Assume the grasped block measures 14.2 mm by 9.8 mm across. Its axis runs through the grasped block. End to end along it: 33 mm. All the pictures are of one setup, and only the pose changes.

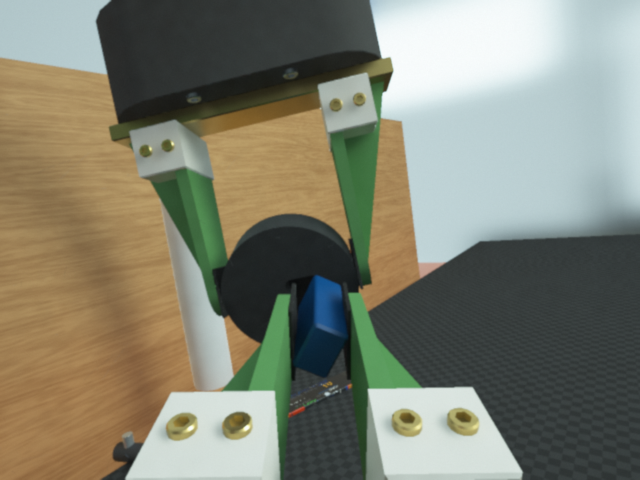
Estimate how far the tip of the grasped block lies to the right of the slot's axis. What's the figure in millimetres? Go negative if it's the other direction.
5

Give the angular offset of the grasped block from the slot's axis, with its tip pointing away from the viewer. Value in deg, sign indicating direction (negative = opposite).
2.8

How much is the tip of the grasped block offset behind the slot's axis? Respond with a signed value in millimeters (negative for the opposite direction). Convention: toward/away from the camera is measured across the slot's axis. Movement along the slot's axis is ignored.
-4

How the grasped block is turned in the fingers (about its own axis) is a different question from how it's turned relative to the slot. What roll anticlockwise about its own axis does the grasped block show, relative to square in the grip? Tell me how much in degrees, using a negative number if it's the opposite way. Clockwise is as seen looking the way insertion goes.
-25.9

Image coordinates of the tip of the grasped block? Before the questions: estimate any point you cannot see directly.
(319, 296)

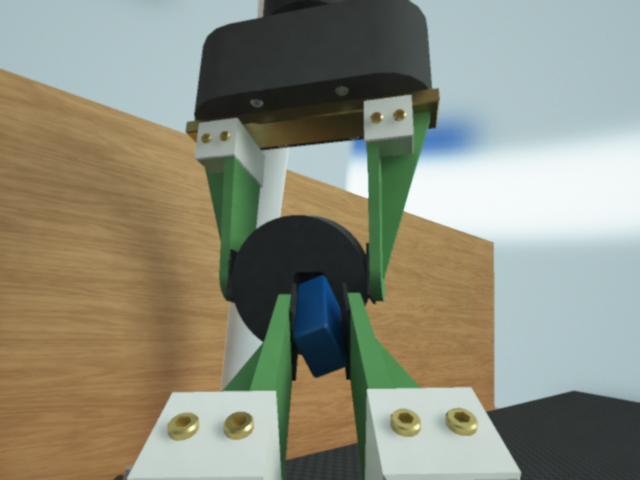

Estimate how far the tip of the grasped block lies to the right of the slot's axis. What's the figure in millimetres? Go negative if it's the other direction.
4

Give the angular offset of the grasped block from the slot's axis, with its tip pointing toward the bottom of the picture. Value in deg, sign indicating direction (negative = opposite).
-13.8

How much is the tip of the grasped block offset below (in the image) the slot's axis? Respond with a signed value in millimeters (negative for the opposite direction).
0

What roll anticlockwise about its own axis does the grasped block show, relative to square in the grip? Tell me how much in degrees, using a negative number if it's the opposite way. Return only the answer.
22.9

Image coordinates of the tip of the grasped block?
(319, 296)

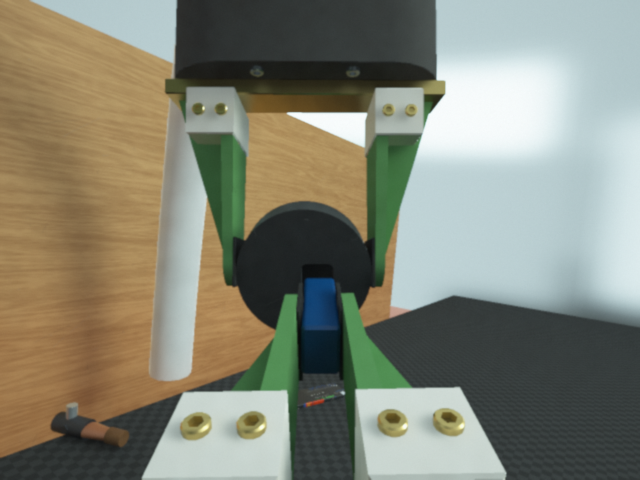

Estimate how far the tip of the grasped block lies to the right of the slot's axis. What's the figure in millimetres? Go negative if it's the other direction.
1

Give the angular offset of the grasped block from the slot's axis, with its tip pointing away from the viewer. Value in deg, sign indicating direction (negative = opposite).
-0.1

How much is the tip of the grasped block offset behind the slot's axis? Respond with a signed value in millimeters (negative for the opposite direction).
0

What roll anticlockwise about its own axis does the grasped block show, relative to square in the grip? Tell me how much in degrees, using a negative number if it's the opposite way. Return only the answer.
-1.6

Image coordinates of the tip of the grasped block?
(319, 297)

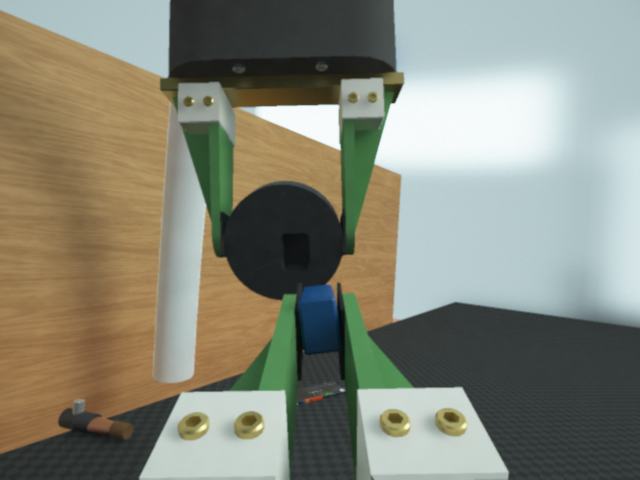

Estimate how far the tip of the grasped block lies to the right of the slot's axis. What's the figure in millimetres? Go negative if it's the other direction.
11

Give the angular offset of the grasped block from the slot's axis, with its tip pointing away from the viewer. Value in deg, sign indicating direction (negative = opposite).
14.8

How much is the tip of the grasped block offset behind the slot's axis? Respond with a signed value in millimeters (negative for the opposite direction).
9

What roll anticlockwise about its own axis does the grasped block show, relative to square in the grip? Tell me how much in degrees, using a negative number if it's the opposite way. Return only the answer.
5.5

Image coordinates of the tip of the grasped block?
(319, 306)

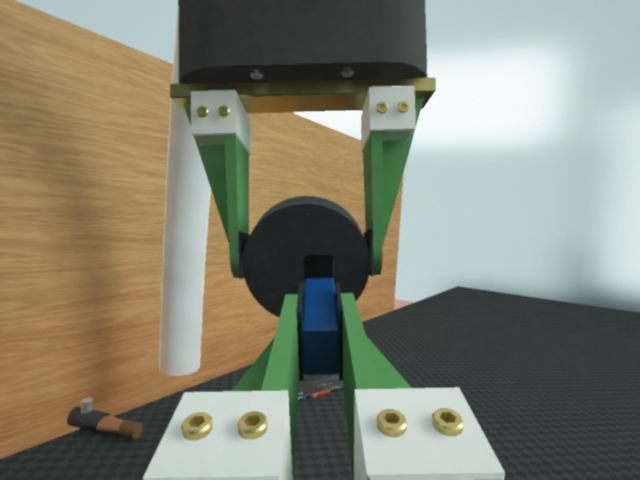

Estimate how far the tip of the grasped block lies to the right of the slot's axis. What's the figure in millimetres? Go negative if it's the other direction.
0

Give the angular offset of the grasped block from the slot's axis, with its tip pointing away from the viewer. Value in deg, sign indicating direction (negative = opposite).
0.0

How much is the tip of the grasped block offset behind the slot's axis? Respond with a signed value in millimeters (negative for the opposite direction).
0

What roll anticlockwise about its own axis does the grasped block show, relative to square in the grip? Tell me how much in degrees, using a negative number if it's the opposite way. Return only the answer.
0.0

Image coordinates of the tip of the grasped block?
(319, 296)

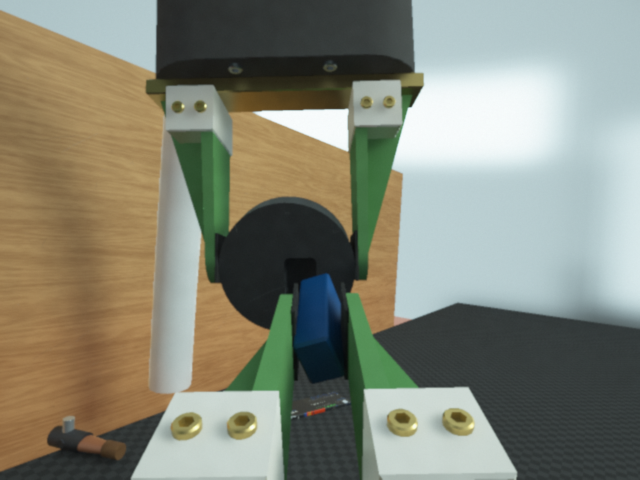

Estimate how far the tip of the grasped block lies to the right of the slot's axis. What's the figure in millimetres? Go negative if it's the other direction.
7

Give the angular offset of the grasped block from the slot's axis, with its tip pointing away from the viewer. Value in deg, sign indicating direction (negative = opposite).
-10.7

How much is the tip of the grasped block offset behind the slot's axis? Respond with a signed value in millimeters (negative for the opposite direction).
1

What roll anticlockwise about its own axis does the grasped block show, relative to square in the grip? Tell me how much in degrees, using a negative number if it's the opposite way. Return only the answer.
18.7

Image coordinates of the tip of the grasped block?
(321, 293)

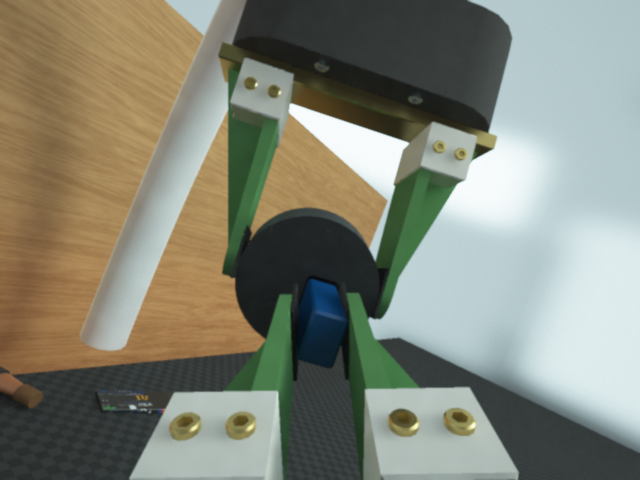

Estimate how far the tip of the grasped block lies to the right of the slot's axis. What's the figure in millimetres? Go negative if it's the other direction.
-1

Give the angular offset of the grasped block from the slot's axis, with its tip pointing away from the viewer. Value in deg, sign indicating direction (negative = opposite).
6.1

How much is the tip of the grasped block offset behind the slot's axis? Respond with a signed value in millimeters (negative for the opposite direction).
0

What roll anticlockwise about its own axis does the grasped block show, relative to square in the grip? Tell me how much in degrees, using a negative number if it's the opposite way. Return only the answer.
-19.4

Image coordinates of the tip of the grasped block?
(316, 301)

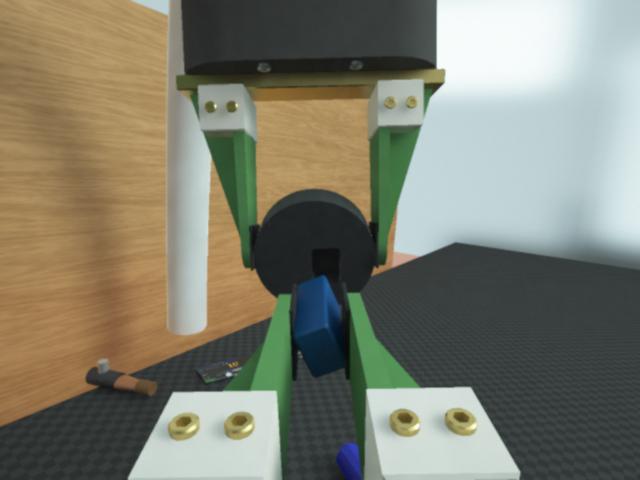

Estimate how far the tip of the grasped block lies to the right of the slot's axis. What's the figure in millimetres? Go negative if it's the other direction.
-3

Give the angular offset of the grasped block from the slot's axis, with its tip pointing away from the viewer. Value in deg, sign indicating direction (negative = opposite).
7.2

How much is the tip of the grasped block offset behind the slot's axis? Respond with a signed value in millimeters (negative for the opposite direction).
-3

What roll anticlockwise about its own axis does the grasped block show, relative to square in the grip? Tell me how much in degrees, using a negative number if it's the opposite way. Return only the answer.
21.7

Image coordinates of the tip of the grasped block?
(319, 296)
